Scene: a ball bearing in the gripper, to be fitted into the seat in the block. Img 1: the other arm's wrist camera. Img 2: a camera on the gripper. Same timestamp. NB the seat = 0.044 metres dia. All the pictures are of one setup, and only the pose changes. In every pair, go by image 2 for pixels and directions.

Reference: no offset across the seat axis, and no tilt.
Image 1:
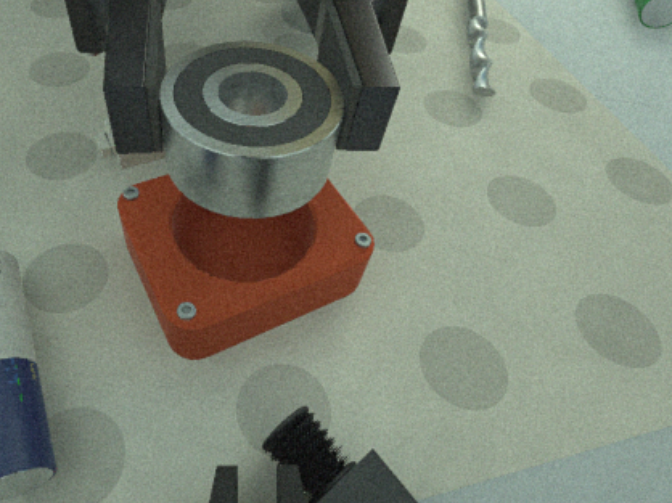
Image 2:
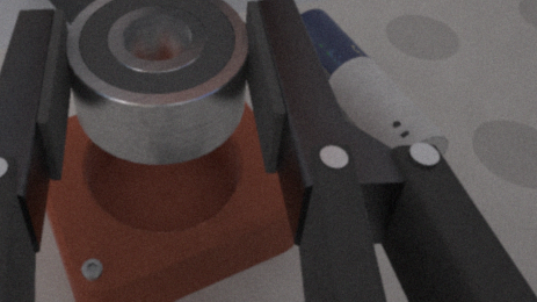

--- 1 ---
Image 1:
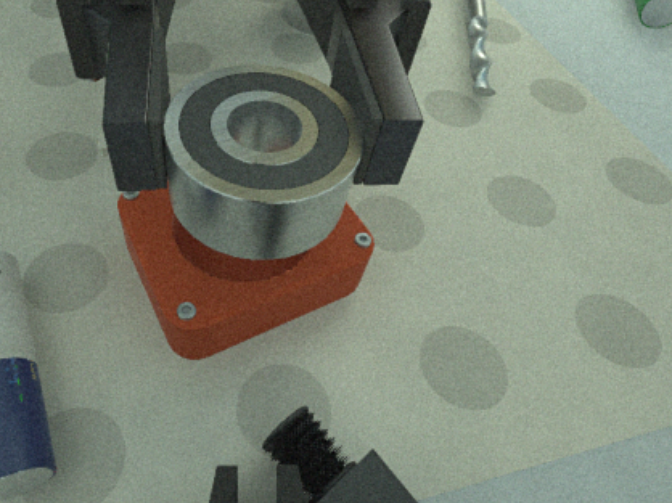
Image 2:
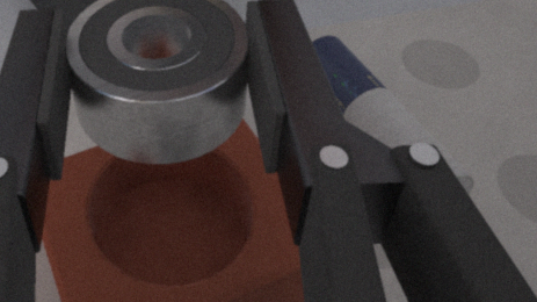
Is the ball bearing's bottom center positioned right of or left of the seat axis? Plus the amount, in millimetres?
left, 1.2 mm
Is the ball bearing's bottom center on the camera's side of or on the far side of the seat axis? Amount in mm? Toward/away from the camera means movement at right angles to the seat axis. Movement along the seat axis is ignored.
far side, 12.7 mm

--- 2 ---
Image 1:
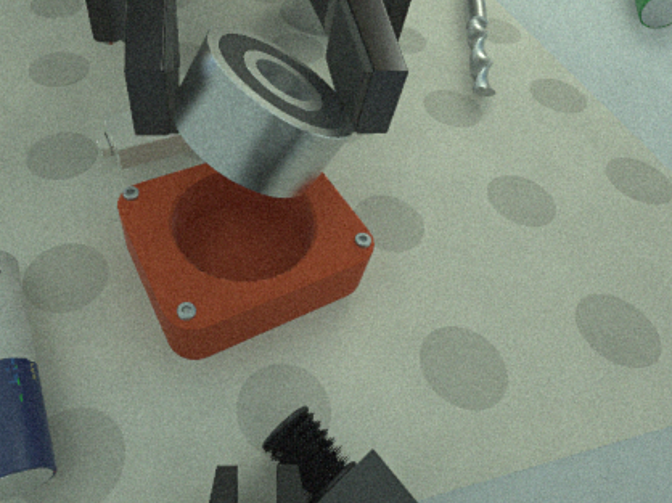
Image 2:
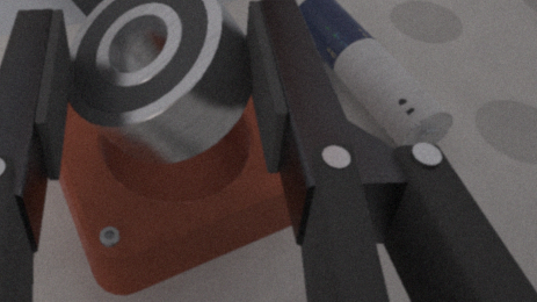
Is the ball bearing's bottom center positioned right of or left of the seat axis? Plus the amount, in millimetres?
right, 0.7 mm
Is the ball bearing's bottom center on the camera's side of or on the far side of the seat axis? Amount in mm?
camera's side, 5.6 mm

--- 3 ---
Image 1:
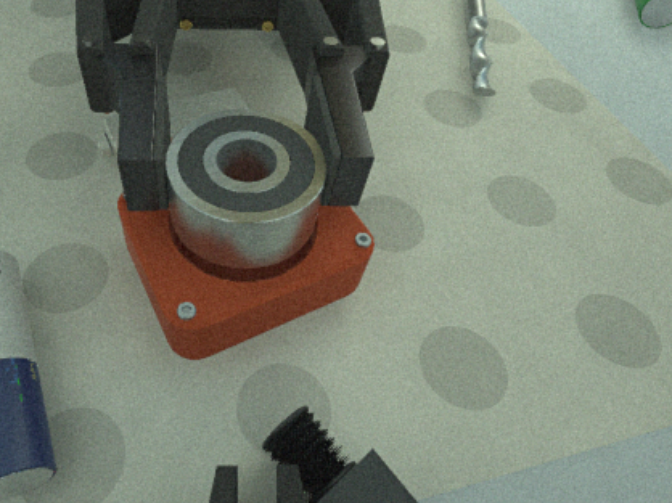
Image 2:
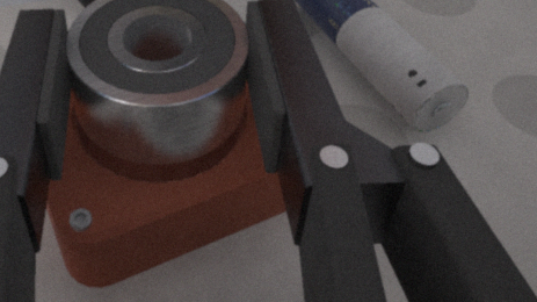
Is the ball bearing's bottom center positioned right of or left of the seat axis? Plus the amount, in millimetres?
right, 0.3 mm
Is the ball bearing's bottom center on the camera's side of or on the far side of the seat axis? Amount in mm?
0.0 mm
